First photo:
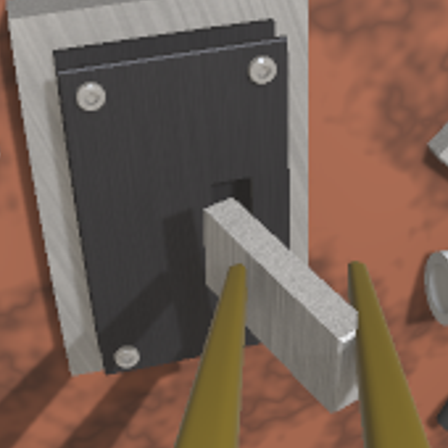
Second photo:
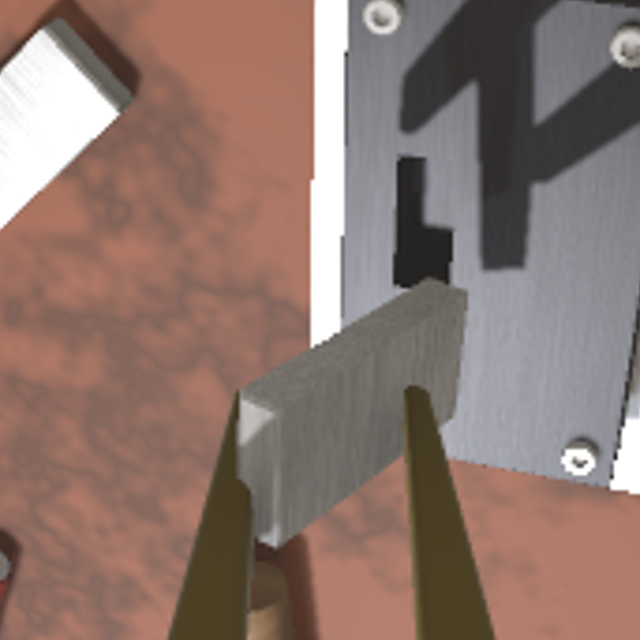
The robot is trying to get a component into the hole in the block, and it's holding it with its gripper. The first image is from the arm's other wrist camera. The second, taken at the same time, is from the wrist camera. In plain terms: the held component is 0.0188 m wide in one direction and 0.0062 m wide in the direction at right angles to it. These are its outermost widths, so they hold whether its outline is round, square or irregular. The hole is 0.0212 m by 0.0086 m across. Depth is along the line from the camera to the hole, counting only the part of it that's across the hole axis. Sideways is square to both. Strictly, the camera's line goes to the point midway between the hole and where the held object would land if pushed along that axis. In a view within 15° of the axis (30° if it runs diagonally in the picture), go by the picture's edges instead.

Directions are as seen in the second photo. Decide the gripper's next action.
Tilt the component's tail end 19.3 deg right, pivoting on its leading end. Move the component 9.8 mm left and 5.7 mm toward the camera. Then slide it straight in.
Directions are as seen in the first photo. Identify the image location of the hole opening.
[233, 222]
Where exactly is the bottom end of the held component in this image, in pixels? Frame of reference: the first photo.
[217, 239]
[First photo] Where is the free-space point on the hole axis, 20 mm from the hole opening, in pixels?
[261, 280]
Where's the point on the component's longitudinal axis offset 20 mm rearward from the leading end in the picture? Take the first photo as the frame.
[280, 302]
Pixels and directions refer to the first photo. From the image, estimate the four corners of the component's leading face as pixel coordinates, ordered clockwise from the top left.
[204, 208], [227, 199], [228, 268], [206, 278]
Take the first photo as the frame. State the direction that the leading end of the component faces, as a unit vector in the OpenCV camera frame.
[-0.59, -0.44, 0.68]
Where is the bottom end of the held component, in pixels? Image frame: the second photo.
[444, 346]
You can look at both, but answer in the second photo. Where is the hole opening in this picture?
[424, 226]
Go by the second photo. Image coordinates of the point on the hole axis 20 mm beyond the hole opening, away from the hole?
[385, 295]
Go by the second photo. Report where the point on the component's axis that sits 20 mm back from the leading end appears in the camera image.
[357, 404]
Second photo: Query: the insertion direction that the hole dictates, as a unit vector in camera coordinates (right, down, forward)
[0.31, -0.41, 0.86]
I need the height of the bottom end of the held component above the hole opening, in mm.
16.1
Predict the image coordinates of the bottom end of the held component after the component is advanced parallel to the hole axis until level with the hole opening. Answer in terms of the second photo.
[471, 287]
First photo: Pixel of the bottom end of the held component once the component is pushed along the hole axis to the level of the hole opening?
[197, 194]
